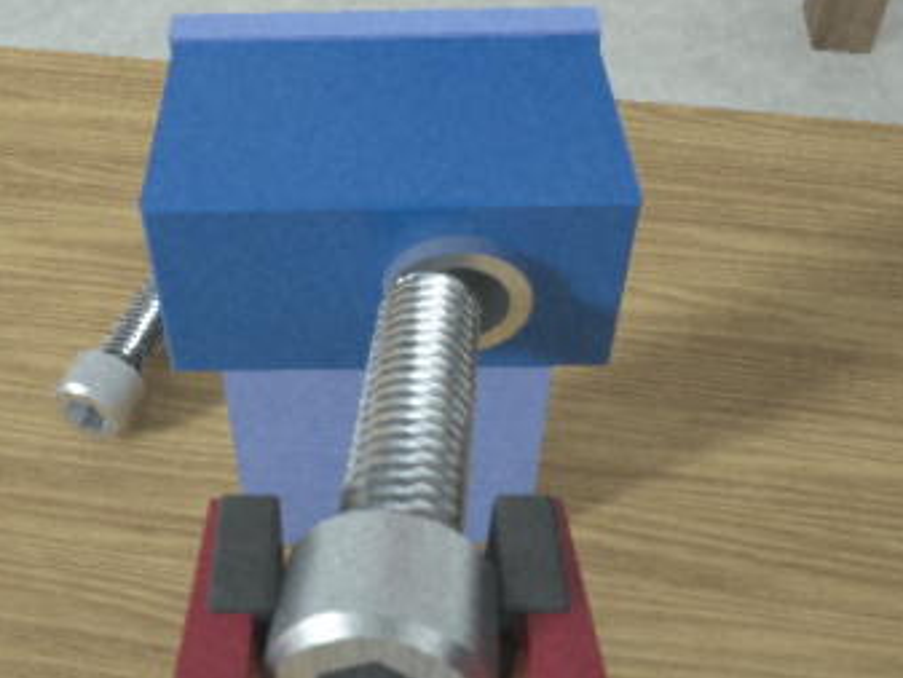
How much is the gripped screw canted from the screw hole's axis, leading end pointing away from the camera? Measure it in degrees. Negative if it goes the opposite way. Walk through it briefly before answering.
Leading end at [430, 310]
50 mm back along its center line: [393, 575]
If it were straight, that would be at [451, 620]
The difference has a component of 38.3 px nearer to the camera
At about 4.24 px/mm, that's 38.3 / 4.24 = 9.0 mm
Its tail end leans asin(9.0 / 50) = 10° that way, so its leading end points further from the camera
Answer: 10

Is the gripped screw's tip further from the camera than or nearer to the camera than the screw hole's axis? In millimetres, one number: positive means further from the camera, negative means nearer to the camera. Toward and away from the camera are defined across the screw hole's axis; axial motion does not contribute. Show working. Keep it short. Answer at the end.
Leading end at [430, 310], screw hole at [457, 305]
Gap along the axis ≈ 2.8 mm
Pushed straight in, it lands at [429, 297]
Its miss has a component of 9.9 px nearer to the camera
Scale that way ≈ 4.32 px/mm
Offset = 9.9 / 4.32 = 2.3 mm
Answer: -2.3

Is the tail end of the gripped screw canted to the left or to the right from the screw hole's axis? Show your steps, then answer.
Leading end at [430, 310]
50 mm back along its center line: [393, 575]
If it were straight, that would be at [451, 620]
The difference has a component of 52.3 px to the left
At about 8.44 px/mm, that's 52.3 / 8.44 = 6.2 mm
Its tail end leans asin(6.2 / 50) = 7° that way, so its leading end points to the right
Answer: left

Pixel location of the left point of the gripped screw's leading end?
[384, 310]

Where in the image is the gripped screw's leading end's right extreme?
[477, 310]

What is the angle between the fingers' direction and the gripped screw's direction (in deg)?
13°

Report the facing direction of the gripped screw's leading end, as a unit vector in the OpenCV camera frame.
[0.14, -0.52, 0.84]

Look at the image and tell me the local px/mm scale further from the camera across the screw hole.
4.3

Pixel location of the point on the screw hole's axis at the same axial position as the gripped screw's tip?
[458, 318]
